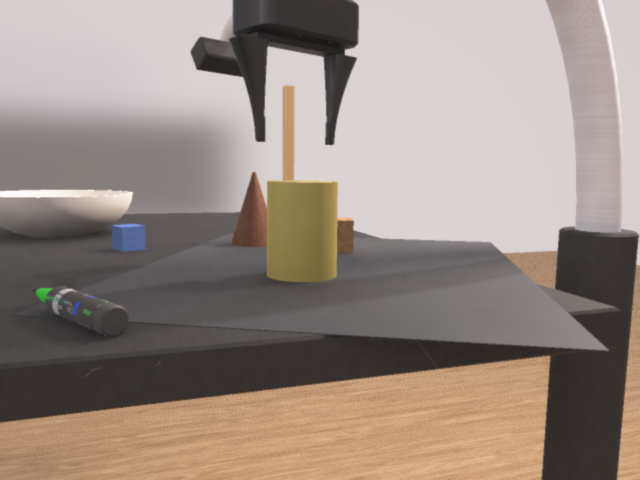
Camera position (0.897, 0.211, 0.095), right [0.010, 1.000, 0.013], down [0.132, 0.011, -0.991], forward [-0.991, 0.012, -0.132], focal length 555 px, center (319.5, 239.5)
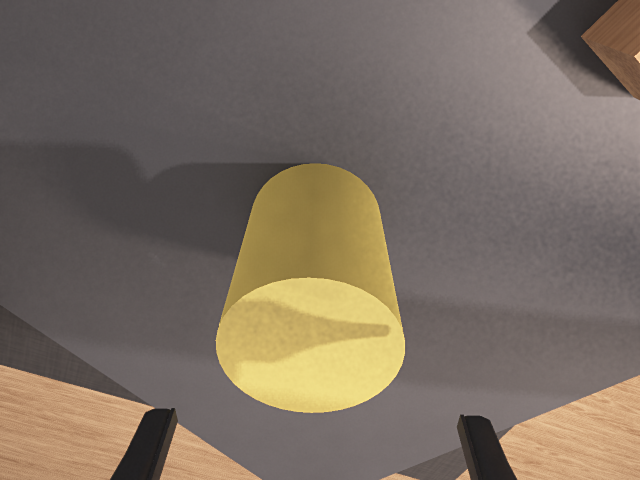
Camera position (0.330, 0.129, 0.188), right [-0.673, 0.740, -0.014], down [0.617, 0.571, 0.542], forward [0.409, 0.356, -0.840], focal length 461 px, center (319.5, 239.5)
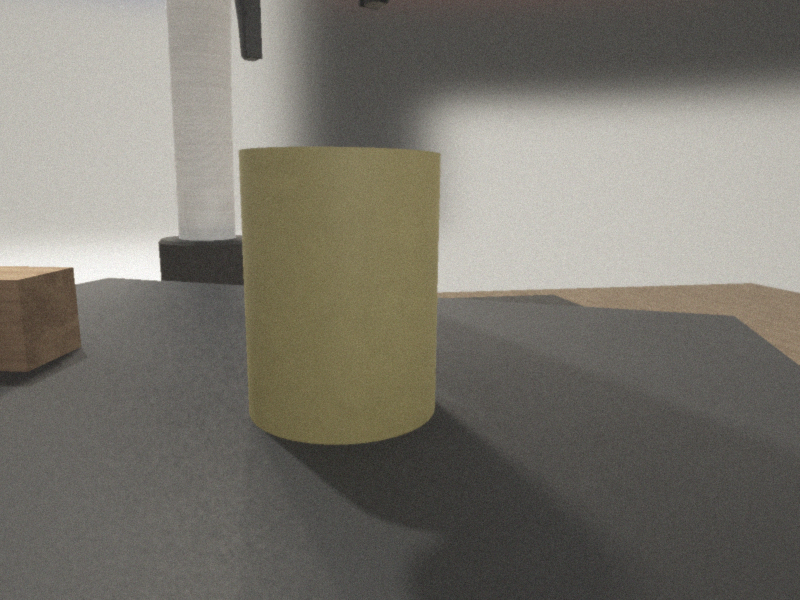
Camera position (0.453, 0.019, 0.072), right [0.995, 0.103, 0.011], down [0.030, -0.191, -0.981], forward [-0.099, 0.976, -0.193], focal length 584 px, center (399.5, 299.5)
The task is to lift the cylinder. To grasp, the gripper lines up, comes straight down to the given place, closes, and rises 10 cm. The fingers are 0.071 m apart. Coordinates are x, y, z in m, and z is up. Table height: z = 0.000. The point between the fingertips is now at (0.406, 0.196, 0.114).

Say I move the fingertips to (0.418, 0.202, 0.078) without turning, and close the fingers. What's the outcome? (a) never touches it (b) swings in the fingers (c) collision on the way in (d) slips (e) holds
e

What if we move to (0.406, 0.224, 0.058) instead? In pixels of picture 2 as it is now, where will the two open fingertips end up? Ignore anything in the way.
(282, 318) and (470, 322)

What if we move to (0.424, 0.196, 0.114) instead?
(140, 444) and (406, 450)

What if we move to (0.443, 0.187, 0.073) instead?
(132, 351) and (333, 355)

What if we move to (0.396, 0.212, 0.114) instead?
(252, 424) and (529, 431)

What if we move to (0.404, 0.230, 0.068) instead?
(295, 342) and (492, 347)

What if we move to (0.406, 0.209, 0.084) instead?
(238, 351) and (462, 356)

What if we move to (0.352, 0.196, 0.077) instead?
(322, 203) and (583, 209)
